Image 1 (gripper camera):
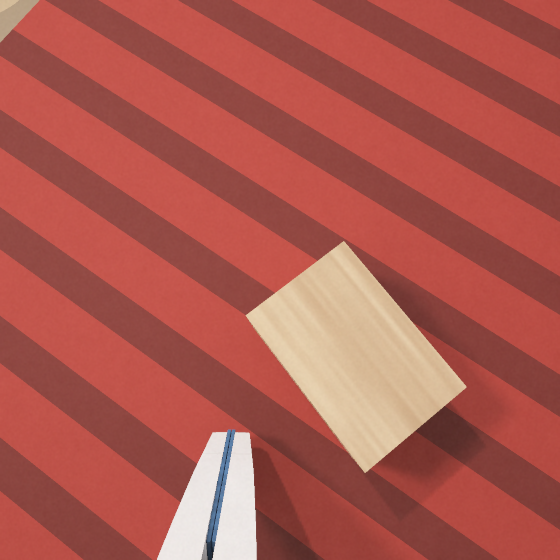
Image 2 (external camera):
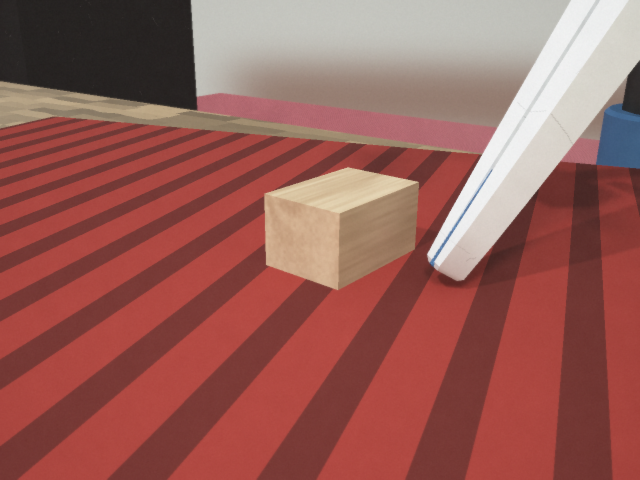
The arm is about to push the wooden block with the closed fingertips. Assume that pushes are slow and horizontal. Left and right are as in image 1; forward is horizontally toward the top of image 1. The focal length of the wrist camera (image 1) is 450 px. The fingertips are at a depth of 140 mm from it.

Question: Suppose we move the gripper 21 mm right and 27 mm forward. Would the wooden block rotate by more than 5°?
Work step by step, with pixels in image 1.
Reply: The push goes from (232, 444) to (300, 356).
In image 1, it goes mostly up.
The center of mass is at (347, 353). Projected to the push's height, it's at (343, 355).
The push's line passes left of the center of mass.
Pushing up, left of the center of mass, turns it clockwise.
Answer: Yes.

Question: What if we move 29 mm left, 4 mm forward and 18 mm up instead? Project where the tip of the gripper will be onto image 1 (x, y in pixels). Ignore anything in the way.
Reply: (119, 438)

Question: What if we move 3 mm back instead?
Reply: (232, 454)

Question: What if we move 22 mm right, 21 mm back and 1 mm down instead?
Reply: (304, 519)
